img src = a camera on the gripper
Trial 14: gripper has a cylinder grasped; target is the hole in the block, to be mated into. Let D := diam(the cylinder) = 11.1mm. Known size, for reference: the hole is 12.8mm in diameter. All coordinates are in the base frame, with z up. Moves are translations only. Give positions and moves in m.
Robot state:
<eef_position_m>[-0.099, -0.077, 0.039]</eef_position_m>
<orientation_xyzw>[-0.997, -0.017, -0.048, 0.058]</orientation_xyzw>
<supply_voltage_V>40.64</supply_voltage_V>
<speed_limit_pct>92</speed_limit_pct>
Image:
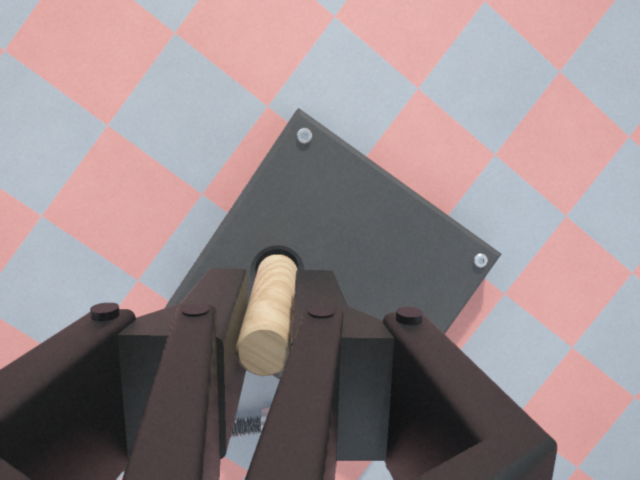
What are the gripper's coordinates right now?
[-0.099, -0.077, 0.039]
